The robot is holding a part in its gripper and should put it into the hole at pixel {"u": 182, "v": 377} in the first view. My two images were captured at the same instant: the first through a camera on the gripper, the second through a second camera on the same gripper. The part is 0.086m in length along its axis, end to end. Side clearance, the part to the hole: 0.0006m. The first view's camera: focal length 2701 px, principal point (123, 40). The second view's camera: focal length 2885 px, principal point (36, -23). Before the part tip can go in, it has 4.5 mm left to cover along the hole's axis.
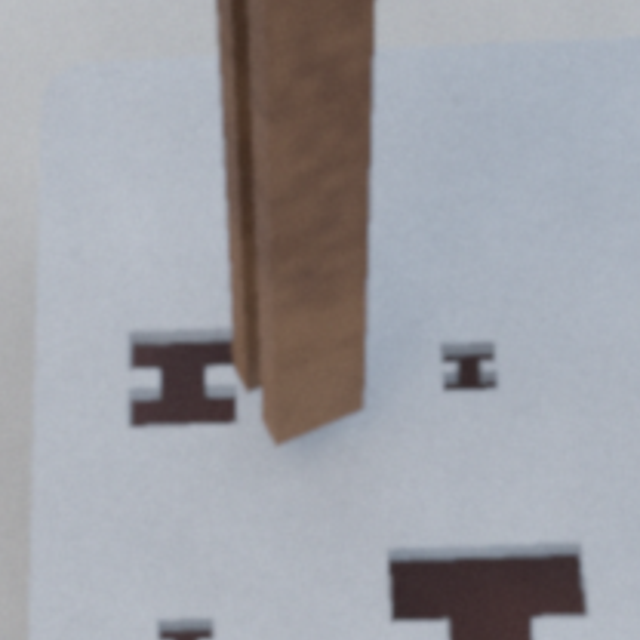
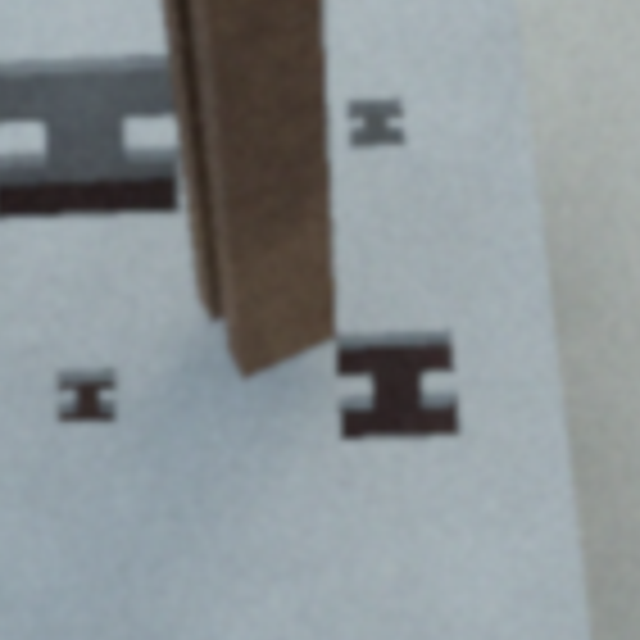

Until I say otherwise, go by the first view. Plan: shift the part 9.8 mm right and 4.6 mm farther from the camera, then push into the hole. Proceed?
No. That move goes the wrong way. Turn the part 24° clockwise, as seen from its tail end. Shift the part 9.8 mm left and 4.6 mm farther from the camera. Then guide it straight in.
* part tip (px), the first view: (298, 389)
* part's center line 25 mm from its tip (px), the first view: (296, 226)
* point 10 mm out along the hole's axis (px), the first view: (174, 319)
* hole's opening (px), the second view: (396, 384)
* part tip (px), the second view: (266, 317)
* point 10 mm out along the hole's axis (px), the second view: (399, 323)
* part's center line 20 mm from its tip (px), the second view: (256, 191)
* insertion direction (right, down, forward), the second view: [0.08, 0.58, 0.81]
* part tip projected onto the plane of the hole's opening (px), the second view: (267, 344)
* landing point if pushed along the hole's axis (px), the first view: (300, 414)
